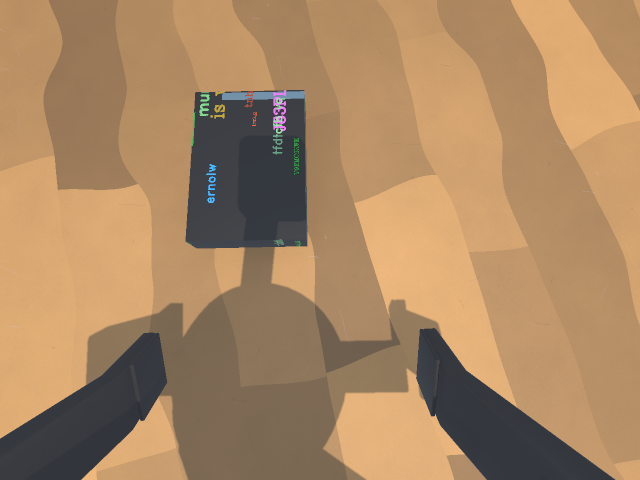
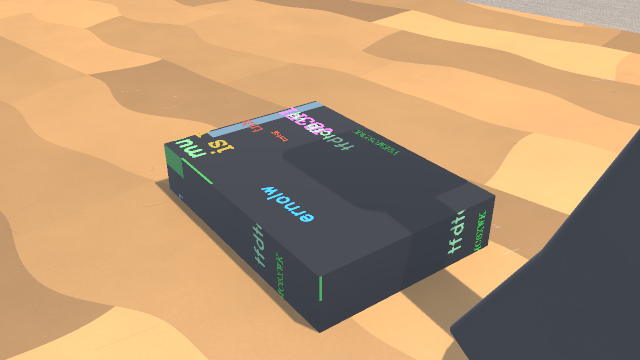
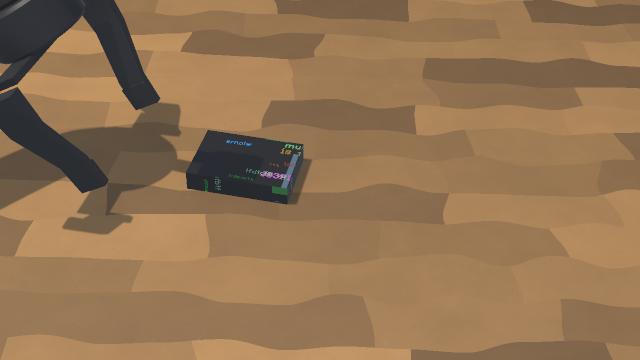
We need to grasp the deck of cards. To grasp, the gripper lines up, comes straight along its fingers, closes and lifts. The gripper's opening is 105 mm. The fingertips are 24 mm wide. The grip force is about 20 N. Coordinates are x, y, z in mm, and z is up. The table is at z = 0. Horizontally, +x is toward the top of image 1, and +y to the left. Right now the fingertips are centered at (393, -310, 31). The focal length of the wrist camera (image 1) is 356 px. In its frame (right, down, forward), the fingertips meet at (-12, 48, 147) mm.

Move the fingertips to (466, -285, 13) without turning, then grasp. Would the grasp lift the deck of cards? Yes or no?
Yes

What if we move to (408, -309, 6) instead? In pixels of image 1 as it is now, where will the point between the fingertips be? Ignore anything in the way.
(293, 318)

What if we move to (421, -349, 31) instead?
(382, 288)
